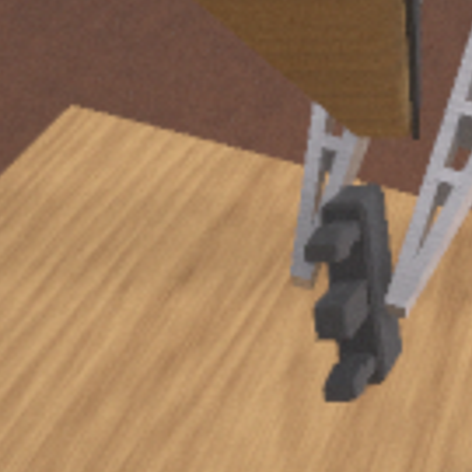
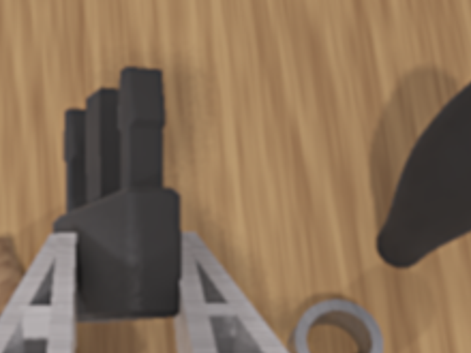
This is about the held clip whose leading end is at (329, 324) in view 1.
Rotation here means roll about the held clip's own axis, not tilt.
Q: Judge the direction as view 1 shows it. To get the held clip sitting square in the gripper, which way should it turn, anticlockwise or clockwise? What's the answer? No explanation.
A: clockwise
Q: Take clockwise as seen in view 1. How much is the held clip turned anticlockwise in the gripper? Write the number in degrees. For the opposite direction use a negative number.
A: 21
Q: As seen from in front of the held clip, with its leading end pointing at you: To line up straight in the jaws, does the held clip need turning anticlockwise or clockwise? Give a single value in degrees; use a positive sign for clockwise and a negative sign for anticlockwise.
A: 21
